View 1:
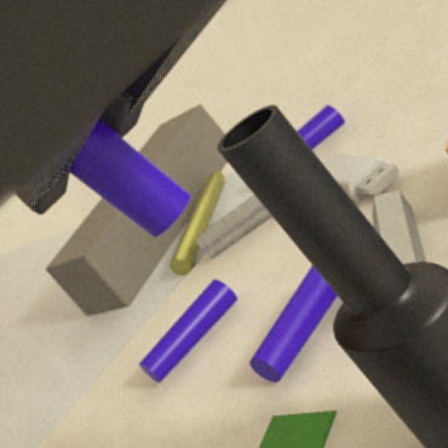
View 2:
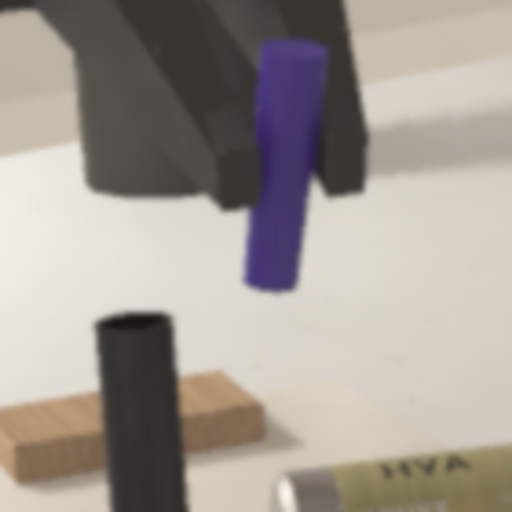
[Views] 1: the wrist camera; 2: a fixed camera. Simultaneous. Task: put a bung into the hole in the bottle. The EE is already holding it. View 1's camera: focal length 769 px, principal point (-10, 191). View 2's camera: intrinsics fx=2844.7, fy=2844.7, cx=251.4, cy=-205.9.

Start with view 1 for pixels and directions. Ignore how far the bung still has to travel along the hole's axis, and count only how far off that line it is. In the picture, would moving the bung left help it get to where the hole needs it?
No

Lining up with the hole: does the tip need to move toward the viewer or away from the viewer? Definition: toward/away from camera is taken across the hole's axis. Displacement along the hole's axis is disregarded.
Away

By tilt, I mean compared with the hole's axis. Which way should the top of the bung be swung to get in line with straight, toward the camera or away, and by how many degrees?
Toward the camera, 4°

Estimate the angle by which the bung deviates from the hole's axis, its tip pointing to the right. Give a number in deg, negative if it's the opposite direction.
11

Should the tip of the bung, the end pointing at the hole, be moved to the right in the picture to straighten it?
No
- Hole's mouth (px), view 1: (246, 128)
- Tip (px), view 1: (170, 215)
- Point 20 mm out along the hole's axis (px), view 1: (186, 54)
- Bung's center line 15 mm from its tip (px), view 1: (109, 166)
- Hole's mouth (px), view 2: (133, 321)
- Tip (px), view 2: (270, 283)
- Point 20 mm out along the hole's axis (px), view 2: (124, 212)
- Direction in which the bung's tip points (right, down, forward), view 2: [-0.10, 0.98, 0.18]
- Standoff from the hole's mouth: 1 mm
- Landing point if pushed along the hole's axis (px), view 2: (270, 289)
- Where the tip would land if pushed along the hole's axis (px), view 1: (174, 220)

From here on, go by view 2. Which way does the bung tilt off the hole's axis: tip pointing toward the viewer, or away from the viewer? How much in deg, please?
6° away

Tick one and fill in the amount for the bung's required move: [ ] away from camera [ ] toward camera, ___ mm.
Toward camera, 14 mm
